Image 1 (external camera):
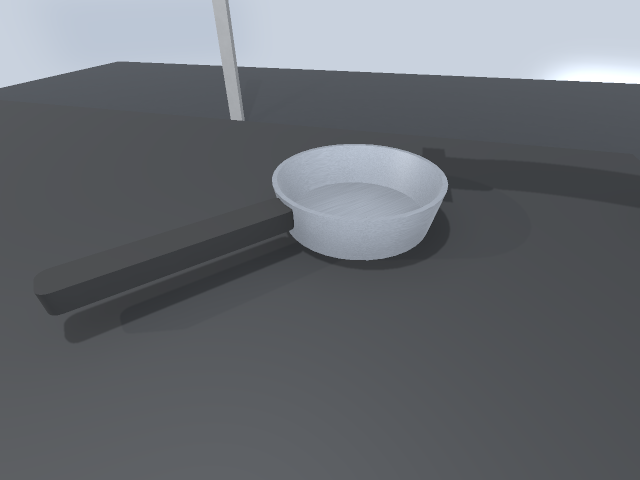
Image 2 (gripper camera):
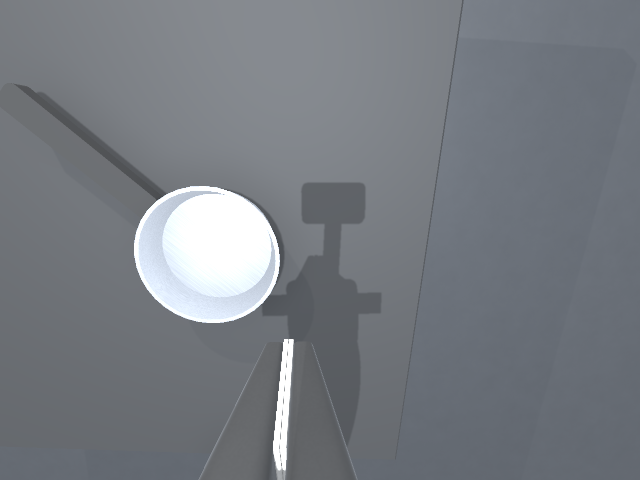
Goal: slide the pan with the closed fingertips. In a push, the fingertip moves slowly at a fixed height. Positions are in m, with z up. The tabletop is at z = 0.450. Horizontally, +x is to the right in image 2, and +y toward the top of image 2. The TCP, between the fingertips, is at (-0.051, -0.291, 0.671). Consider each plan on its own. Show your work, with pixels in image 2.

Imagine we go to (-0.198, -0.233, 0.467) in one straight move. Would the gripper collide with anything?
Path of the gripper's tip: (290, 358) to (130, 157)
Height above the table: 0.221 m to 0.017 m
After 0.244 m, a finger hits the pan at (124, 173).
Answer: Yes.

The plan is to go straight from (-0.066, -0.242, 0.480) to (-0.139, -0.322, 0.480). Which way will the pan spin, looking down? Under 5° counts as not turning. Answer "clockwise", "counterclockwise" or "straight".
Center of mass: (202, 240)
Path: (286, 168) to (206, 260)
Looking along the push, its line passes 0.014 m left of the center of mass.
Pushing on the left turns it clockwise.
Answer: clockwise

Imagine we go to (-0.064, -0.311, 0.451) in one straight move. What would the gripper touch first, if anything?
Path of the gripper's tip: (290, 358) to (292, 239)
Height above the table: 0.221 m to 0.001 m
After 0.199 m, a finger hits the pan at (279, 260).
Answer: The pan
